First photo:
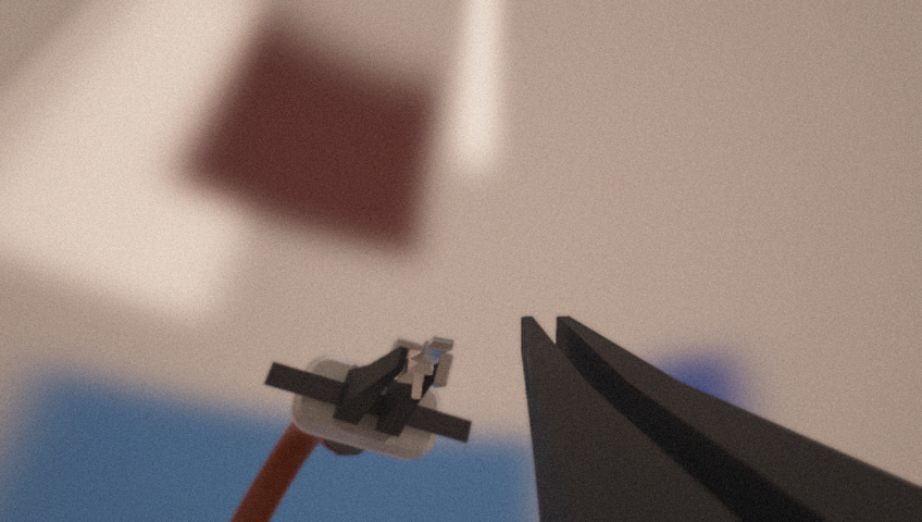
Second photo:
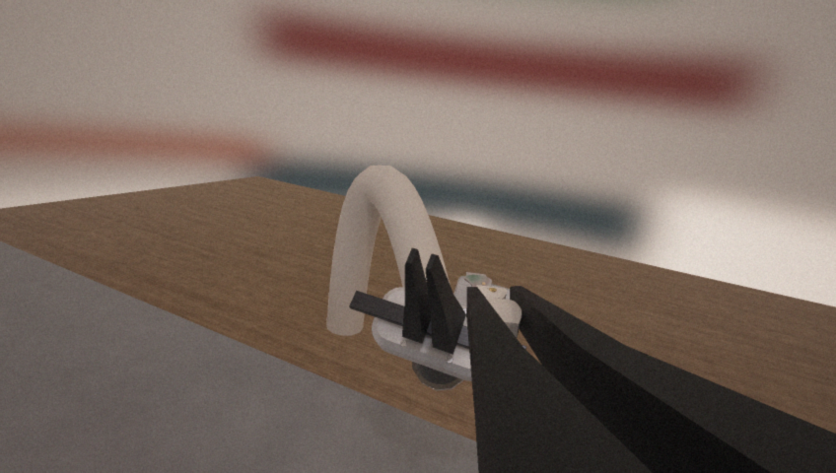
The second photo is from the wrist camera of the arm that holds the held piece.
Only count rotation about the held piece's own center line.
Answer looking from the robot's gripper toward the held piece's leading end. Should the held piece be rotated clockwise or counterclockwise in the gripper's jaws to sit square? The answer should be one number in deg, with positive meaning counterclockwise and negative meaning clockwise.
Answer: 7.9
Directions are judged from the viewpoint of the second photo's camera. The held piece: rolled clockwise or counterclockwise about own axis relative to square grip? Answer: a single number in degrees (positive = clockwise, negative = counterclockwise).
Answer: 7.9
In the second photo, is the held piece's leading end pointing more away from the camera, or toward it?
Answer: away
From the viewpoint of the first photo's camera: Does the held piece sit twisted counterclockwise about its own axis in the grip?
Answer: yes
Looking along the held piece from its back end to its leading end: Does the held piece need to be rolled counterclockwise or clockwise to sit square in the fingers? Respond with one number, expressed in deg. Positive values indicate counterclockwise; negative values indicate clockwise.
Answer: 7.9
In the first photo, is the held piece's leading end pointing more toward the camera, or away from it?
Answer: toward
